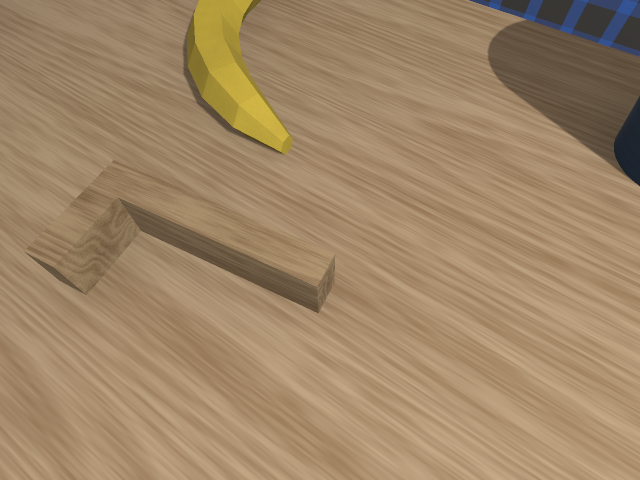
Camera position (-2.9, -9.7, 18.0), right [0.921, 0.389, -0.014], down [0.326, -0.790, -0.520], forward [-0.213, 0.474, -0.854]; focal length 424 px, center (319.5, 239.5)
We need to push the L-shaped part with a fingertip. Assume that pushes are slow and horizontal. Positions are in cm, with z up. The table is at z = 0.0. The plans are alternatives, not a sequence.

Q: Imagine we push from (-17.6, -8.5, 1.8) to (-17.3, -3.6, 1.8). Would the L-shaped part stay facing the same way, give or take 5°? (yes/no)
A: no

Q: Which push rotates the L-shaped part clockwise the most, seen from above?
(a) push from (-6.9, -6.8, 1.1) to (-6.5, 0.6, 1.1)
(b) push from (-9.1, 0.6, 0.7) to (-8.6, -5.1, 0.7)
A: (b)

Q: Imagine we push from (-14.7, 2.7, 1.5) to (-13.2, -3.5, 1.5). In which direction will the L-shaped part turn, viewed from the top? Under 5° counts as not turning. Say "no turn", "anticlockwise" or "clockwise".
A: anticlockwise

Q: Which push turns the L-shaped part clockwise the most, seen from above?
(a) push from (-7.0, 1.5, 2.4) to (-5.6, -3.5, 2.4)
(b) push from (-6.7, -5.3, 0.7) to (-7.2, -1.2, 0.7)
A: (a)

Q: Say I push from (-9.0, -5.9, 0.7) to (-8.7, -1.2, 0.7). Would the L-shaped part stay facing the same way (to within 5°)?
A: No

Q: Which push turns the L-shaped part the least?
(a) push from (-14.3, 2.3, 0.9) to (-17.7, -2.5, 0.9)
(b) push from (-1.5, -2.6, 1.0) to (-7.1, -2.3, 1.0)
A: (b)

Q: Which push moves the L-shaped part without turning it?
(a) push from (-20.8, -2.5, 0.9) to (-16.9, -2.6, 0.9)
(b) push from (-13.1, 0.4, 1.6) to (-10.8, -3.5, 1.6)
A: (a)
